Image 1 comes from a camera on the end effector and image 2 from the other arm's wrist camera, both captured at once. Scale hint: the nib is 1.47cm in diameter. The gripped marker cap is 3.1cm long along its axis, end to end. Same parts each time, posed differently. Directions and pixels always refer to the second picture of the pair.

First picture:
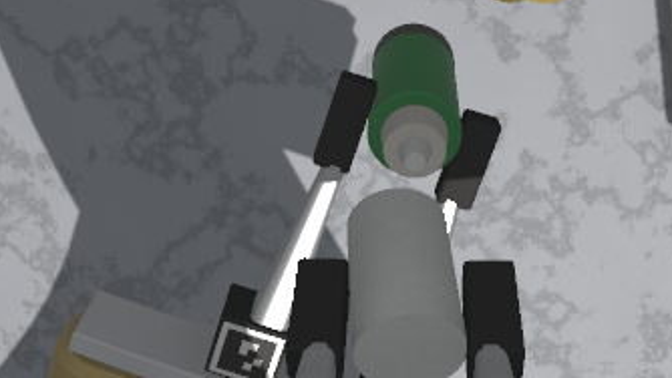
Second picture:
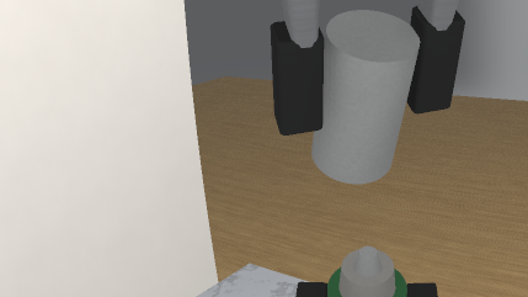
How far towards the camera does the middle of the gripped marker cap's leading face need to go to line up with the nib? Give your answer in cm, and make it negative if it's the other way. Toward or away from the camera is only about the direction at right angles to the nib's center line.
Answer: 0.08
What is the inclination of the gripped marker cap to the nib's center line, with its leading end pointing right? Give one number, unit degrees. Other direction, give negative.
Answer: -7
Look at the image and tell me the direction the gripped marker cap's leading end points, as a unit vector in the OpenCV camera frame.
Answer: [-0.14, 0.81, 0.57]
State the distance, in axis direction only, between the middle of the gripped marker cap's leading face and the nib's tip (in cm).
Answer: 2.92

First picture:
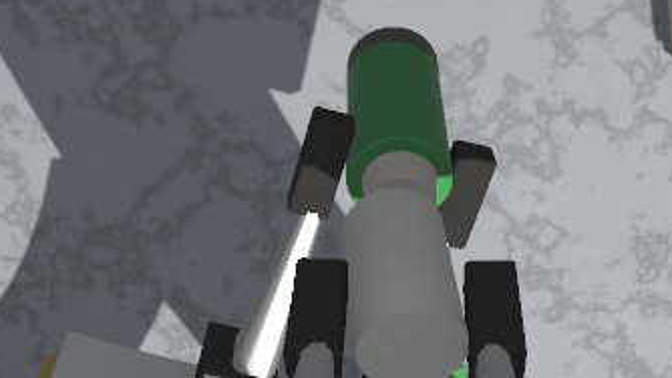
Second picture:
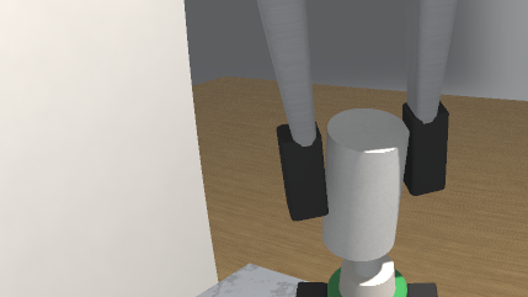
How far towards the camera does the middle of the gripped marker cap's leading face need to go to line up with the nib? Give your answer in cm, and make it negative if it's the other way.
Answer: 0.17
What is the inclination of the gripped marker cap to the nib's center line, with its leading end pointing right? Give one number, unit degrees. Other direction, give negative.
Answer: -3
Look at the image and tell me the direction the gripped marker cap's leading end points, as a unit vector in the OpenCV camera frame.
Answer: [-0.08, 0.90, 0.44]
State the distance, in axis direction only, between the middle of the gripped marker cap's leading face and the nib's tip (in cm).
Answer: 0.37

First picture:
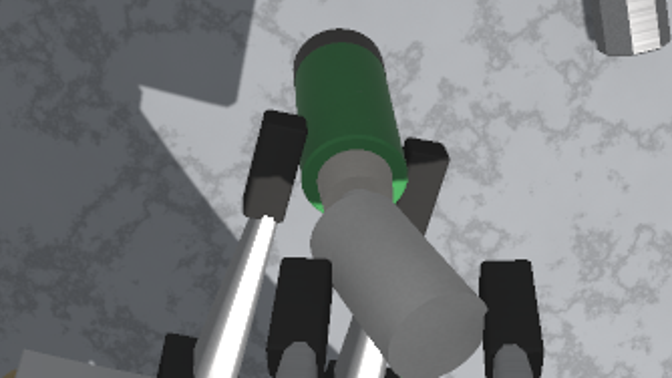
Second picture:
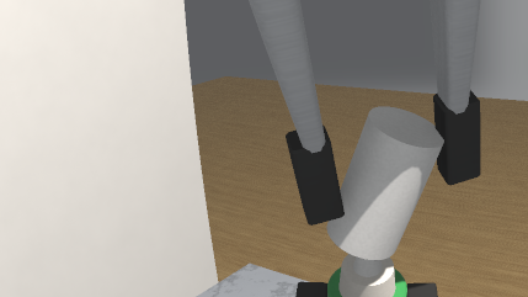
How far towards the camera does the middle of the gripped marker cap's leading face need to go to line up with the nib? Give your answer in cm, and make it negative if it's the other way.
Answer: 0.05
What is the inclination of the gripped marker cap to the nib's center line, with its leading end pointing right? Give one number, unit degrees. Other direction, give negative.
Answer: -18
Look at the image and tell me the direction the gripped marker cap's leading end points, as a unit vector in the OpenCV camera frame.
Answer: [-0.32, 0.89, 0.31]
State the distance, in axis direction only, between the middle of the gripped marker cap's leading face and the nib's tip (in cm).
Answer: 0.47

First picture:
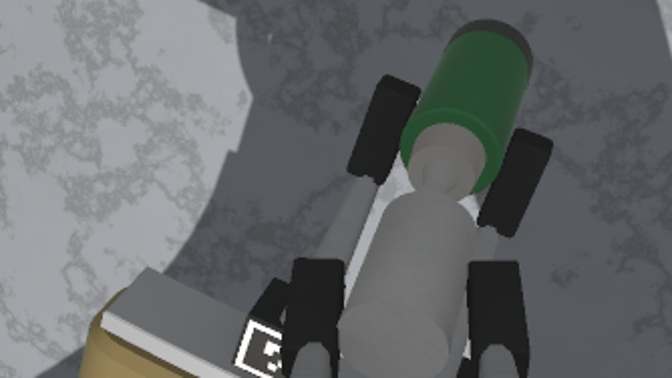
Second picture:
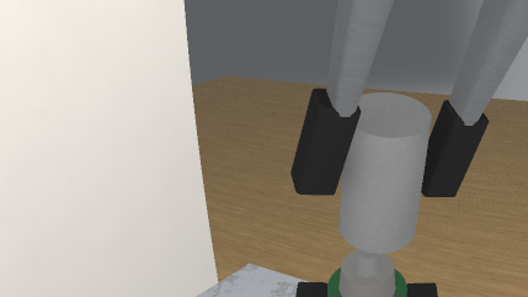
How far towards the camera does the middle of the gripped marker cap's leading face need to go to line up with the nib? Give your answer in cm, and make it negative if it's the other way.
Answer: -0.18
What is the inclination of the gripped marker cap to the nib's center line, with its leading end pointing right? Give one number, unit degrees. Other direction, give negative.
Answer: -3
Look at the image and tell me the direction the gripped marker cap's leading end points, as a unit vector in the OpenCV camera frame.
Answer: [-0.06, 0.89, 0.44]
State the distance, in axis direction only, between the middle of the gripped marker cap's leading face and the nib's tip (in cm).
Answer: 1.01
